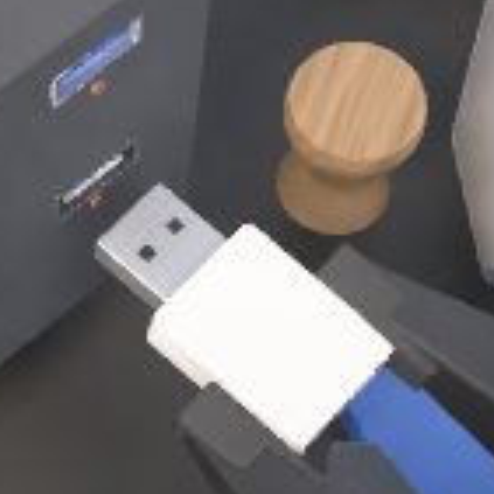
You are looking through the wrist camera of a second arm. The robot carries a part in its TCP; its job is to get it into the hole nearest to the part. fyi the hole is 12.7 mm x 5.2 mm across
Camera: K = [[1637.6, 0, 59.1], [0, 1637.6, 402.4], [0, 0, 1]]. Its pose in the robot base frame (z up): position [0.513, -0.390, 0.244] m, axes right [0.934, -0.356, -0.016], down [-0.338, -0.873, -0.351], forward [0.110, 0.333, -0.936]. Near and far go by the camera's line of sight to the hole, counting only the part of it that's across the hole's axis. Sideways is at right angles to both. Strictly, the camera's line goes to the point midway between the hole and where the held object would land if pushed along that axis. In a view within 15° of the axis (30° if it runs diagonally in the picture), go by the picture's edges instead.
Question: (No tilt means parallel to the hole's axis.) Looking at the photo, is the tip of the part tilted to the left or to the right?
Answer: To the left.
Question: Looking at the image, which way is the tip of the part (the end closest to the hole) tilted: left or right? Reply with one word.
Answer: left
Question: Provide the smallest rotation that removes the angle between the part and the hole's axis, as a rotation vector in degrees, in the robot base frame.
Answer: [-4, -1, -7]
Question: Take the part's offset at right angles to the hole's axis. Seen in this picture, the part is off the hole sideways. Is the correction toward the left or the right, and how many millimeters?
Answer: Toward the right, 1 mm
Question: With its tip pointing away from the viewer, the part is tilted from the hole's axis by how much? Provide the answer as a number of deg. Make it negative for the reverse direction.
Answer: -6.3
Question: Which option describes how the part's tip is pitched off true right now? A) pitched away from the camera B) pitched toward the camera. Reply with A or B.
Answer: B
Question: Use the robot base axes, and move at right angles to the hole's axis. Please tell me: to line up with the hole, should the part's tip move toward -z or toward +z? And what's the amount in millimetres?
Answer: +z, 1 mm
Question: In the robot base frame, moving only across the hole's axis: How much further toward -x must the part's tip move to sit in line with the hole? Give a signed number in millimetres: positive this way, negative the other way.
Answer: 0
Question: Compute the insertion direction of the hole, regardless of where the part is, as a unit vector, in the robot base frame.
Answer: [-0.34, 0.94, 0.00]
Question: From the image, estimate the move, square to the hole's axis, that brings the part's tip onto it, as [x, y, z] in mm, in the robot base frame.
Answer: [0.3, 0.1, 1.3]
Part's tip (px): [125, 218]
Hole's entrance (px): [96, 181]
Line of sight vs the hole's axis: 69.2°
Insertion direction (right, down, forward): [-0.65, -0.71, 0.28]
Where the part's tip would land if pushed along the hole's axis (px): [94, 187]
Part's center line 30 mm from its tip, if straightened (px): [288, 385]
